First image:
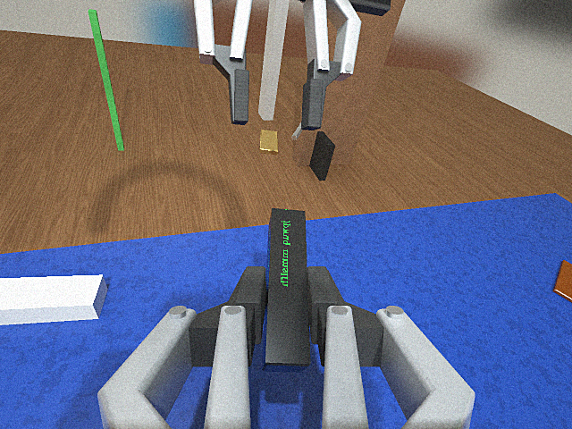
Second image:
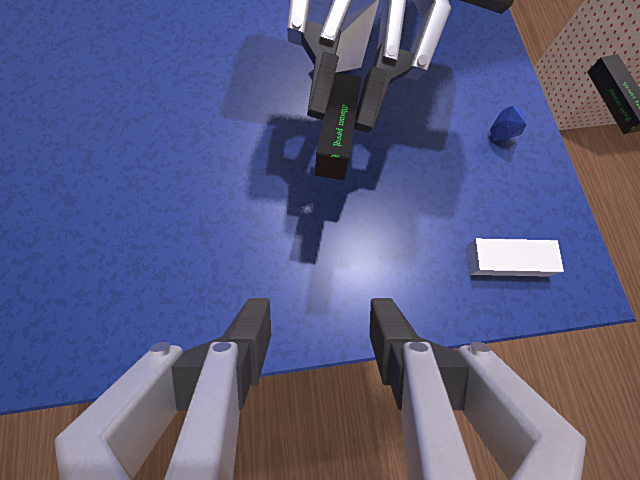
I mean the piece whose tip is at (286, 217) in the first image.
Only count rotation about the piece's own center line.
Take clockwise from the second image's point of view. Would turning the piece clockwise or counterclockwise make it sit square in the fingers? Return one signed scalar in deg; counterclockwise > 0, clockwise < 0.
-8
